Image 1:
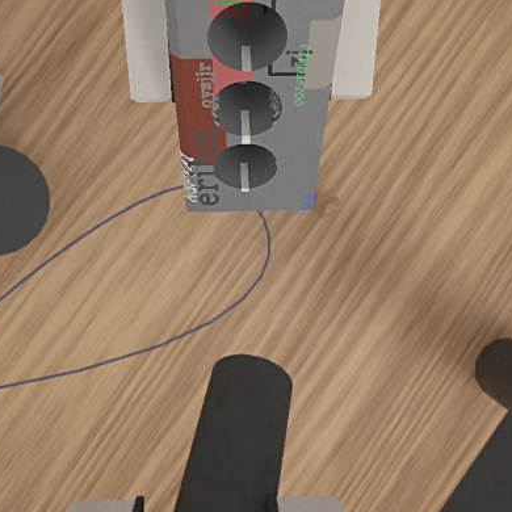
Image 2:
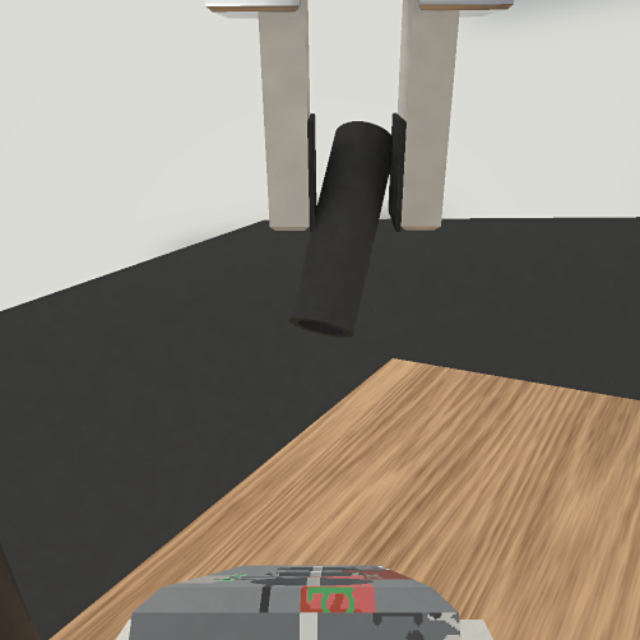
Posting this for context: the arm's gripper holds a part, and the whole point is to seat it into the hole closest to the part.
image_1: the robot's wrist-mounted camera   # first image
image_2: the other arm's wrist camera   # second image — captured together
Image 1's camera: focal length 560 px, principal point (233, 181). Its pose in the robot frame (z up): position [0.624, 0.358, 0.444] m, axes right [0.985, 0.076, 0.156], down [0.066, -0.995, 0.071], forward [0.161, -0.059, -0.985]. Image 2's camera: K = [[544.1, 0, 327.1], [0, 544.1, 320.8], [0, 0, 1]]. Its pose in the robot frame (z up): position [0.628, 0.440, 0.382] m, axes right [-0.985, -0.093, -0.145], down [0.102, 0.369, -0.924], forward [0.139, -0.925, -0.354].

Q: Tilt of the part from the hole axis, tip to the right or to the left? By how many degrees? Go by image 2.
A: Left, 13°

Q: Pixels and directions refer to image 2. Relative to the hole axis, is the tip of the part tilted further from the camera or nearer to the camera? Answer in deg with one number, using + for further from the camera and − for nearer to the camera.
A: 10

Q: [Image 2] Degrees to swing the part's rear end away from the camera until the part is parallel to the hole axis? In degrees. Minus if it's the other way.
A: 10

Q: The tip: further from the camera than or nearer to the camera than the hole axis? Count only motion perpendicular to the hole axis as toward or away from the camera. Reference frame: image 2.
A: Further
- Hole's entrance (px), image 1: (245, 167)
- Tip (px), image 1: (251, 379)
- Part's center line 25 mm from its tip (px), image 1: (226, 503)
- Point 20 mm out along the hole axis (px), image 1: (248, 225)
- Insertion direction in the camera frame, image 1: [-0.02, -0.74, 0.68]
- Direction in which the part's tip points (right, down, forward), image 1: [0.20, -0.60, 0.78]
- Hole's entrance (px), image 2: (317, 568)
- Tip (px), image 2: (320, 328)
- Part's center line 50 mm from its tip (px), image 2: (361, 157)
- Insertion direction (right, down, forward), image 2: [0.00, 0.93, -0.38]
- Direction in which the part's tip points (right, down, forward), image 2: [-0.22, 0.95, -0.20]
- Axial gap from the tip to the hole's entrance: 57.0 mm
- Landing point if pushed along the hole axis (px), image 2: (319, 567)
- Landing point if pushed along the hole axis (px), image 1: (243, 181)
